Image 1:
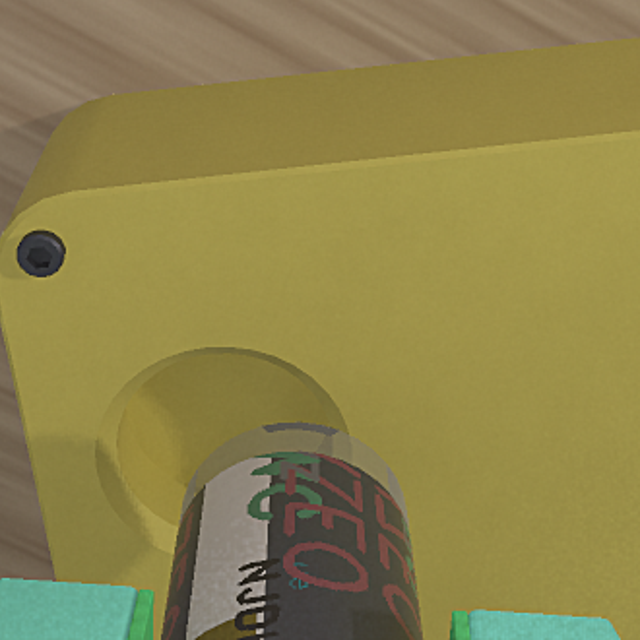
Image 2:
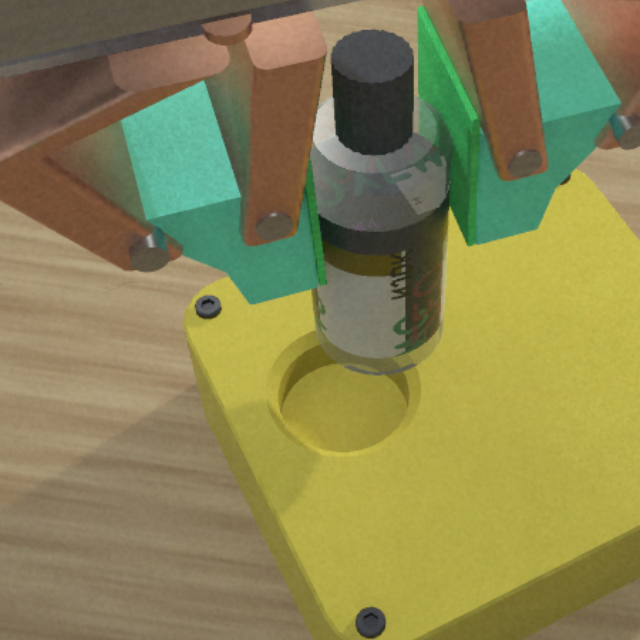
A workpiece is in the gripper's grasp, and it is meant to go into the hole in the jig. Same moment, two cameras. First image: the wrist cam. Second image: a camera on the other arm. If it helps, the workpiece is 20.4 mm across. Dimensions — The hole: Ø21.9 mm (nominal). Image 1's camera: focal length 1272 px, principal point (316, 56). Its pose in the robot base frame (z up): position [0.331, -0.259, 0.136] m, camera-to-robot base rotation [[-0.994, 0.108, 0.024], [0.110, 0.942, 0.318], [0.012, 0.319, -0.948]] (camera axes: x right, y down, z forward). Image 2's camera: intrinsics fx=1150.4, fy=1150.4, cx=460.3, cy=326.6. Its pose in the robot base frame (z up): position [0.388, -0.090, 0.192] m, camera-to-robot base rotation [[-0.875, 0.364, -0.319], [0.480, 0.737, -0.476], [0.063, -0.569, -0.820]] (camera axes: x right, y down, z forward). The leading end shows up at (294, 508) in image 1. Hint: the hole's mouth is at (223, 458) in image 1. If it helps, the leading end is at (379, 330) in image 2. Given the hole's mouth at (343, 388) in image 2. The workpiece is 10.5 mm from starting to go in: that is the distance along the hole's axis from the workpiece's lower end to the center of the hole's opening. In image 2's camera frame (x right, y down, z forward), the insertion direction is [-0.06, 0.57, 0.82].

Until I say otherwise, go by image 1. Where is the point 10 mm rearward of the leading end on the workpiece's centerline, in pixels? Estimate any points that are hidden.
(293, 581)
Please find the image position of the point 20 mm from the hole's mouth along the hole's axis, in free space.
(210, 604)
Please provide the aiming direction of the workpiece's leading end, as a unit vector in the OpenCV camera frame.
[-0.01, -0.27, 0.96]
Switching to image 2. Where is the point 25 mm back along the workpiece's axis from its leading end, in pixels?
(376, 225)
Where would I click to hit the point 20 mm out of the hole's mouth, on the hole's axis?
(341, 319)
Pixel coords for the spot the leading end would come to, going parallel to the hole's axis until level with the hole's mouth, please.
(379, 365)
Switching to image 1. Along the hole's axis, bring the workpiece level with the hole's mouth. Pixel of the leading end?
(294, 439)
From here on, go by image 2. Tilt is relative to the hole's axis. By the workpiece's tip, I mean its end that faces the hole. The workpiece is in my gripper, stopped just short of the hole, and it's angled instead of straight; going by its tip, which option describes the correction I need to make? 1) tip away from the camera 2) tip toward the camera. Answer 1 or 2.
1
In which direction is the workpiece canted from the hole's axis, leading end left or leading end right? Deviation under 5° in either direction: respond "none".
none
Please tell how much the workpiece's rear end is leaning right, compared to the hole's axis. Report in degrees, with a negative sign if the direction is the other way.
-1
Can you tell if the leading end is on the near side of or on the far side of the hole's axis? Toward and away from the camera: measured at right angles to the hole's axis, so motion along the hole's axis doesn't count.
Far side
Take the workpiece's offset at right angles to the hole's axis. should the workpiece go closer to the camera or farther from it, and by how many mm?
closer to the camera, 4 mm
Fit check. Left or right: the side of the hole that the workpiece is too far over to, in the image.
Right
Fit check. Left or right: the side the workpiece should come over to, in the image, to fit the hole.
Left
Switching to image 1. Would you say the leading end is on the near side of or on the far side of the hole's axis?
Near side
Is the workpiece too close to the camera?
Yes.
